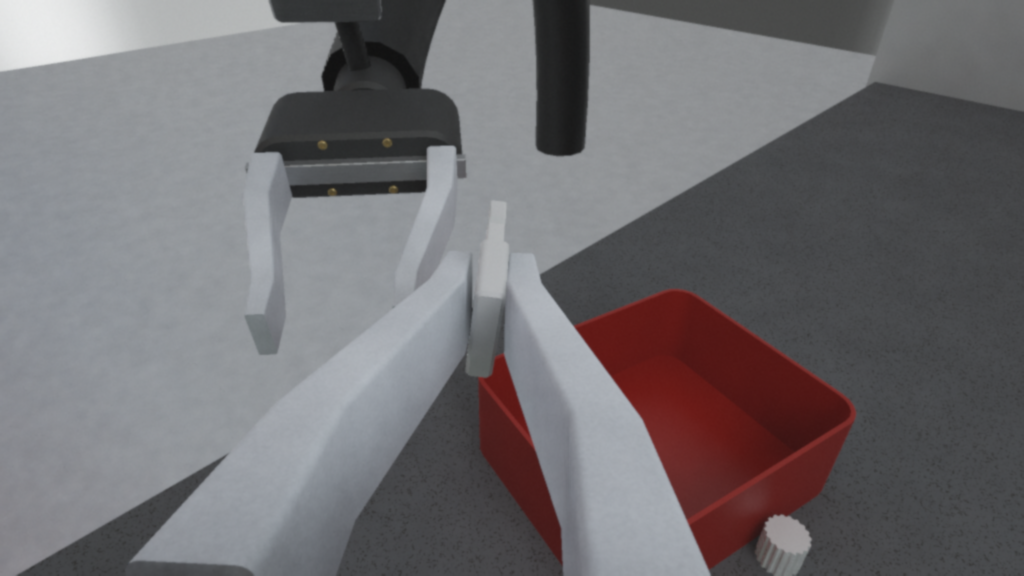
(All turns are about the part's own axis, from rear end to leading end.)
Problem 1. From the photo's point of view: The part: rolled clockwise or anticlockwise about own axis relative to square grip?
Clockwise
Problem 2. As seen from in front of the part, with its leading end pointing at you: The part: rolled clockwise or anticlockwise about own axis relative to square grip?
Anticlockwise
